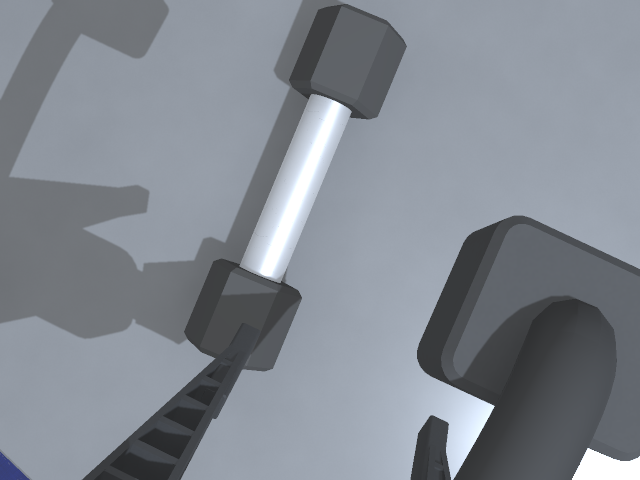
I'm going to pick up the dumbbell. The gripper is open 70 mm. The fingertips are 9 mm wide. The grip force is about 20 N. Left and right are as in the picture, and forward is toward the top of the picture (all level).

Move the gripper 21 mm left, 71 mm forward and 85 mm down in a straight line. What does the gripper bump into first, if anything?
Nothing
